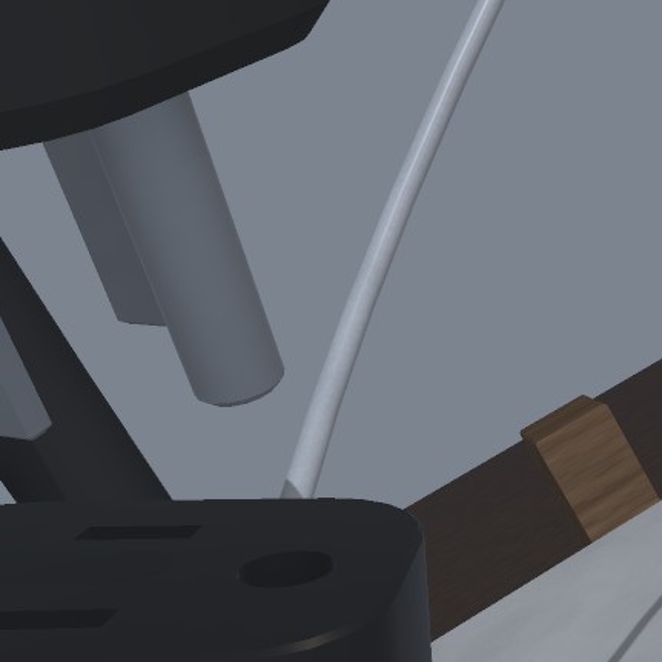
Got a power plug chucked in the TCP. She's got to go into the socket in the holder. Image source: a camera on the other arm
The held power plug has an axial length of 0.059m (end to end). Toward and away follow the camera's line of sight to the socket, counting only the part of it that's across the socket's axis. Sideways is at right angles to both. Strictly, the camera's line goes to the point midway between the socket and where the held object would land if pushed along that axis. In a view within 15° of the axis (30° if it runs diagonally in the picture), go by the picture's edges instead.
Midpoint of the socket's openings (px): (184,570)
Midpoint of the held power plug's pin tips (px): (159,380)
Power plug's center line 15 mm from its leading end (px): (50,119)
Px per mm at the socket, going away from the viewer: 6.1
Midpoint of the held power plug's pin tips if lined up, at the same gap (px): (161,381)
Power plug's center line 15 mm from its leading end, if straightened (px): (124,105)
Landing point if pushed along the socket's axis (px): (183,569)

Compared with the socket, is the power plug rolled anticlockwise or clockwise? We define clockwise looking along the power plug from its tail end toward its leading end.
Clockwise

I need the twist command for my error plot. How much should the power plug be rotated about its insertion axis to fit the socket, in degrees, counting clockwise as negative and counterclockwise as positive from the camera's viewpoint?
24°

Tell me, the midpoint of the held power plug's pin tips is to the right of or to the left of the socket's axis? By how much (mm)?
Left, 0.1 mm

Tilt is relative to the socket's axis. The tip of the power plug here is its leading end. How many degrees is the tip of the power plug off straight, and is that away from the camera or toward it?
11°, away from the camera

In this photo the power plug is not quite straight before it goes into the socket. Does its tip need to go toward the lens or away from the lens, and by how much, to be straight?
Toward the lens, 11°

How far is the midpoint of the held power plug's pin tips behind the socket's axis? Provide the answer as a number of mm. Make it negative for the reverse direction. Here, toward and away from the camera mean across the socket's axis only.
0.2
